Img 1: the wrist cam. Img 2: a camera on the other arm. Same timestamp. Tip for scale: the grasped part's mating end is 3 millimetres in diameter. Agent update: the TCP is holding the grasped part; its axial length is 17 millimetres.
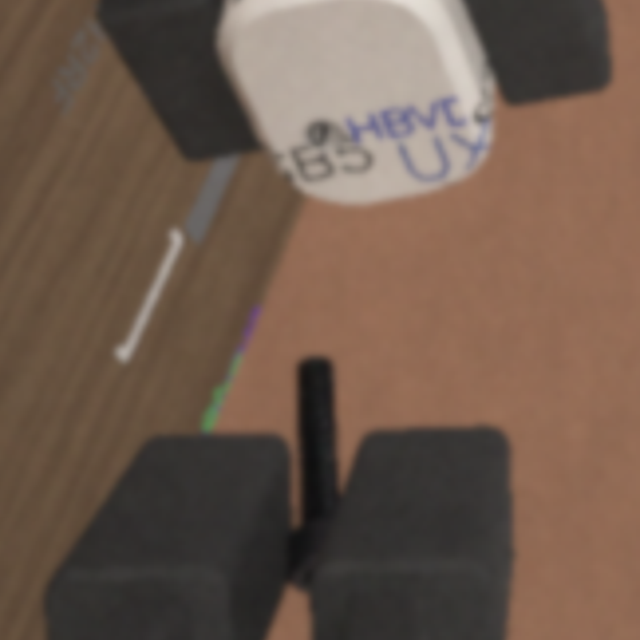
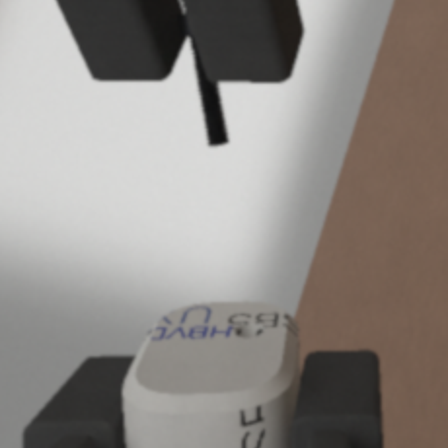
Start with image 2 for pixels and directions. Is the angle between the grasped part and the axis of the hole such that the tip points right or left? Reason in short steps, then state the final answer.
Tip at [218, 144]
10 mm back along its center line: [204, 67]
If it were straight, that would be at [215, 66]
The difference has a component of 10.5 px left
At about 8.07 px/mm, that's 10.5 / 8.07 = 1.3 mm
Its rear end leans asin(1.3 / 10) = 7° that way, so its tip points right
Answer: right

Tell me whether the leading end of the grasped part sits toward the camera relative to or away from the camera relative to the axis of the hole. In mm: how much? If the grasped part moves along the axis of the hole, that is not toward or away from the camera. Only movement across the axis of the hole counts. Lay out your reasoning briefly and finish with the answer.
Image 2: tip at [218, 144], hole at [249, 330]
Image 1: tip at [315, 366], hole at [324, 136]
Let g be the gap along the axis, d the offset away from image 2's camera, and s the offset to the right in image 2
s ≈ -2.9 mm
In image 2 it looks 22.7 mm out along the axis: 0.9 g + 0.44 d + 0.01 s = 22.7
In image 1 it looks 1.8 mm across the axis (right is positive): 0.54 d - 0.84 s = 1.8
Solving: g = 25.8 mm, d = -1.2 mm
Answer: toward, 1.2 mm

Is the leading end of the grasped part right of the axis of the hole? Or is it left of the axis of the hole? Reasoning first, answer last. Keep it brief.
Tip at [218, 144], hole at [249, 330]
Gap along the axis ≈ 25.8 mm
Pushed straight in, it lands at [227, 336]
Its miss has a component of 22.0 px left
Scale that way ≈ 7.68 px/mm
Offset = 22.0 / 7.68 = 2.9 mm
Answer: left
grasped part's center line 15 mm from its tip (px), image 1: [320, 548]
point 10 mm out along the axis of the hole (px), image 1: [311, 223]
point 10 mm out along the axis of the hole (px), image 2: [246, 258]
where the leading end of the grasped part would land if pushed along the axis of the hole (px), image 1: [348, 119]
